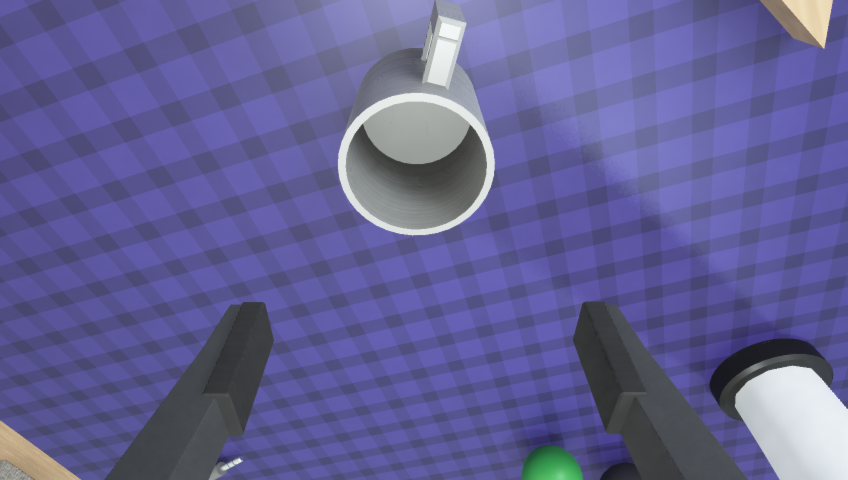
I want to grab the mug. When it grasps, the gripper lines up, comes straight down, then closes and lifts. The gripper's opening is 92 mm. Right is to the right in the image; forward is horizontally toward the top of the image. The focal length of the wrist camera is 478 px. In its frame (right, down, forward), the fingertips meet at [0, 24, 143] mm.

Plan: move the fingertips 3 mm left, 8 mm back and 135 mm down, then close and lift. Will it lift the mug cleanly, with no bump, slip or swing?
Yes.

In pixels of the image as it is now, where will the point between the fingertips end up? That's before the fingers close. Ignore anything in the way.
[415, 155]

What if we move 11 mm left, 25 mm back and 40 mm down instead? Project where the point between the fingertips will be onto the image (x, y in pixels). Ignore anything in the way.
[396, 295]

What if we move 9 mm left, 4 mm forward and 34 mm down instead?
[398, 243]

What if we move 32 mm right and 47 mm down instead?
[507, 233]

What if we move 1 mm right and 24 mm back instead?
[426, 375]

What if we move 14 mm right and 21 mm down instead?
[463, 277]

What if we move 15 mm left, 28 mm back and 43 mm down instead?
[385, 297]

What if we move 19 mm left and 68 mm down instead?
[377, 205]
